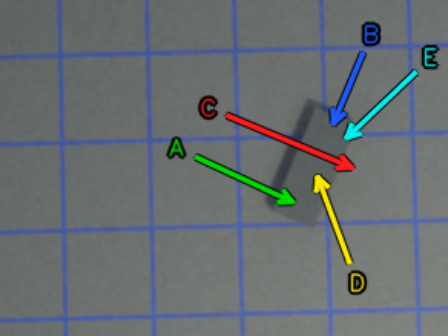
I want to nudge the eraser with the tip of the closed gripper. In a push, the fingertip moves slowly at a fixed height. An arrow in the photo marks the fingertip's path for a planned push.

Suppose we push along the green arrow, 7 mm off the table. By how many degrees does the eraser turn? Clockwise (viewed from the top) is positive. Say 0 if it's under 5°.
-30
